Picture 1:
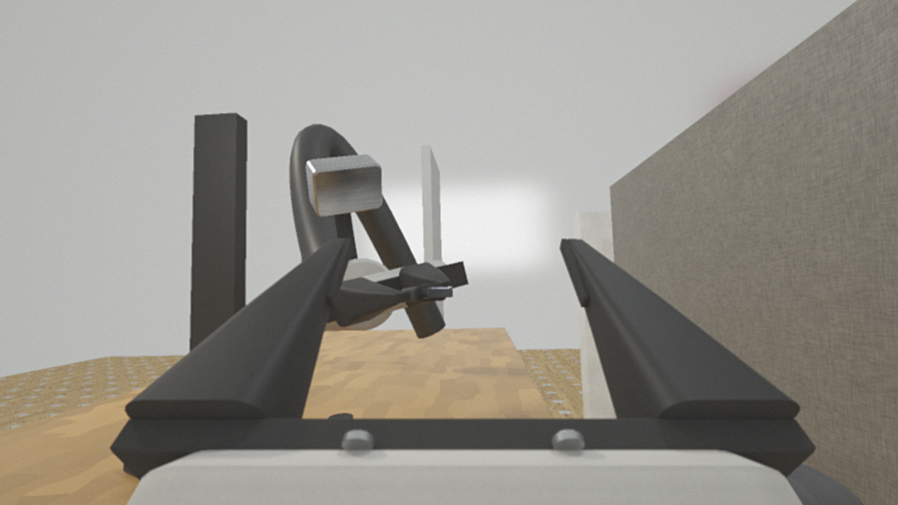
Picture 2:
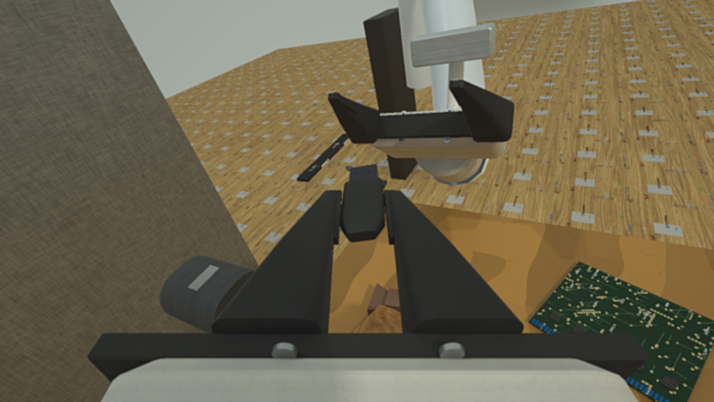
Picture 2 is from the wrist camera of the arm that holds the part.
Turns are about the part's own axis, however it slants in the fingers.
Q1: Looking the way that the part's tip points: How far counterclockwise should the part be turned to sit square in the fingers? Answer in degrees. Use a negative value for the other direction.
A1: -12.2

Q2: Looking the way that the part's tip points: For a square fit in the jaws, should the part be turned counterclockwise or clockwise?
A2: clockwise

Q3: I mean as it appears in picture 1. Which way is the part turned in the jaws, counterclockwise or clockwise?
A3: clockwise

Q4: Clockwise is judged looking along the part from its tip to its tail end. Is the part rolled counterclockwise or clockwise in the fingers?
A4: clockwise

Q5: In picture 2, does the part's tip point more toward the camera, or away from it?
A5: away

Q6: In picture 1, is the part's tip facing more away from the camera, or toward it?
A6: toward
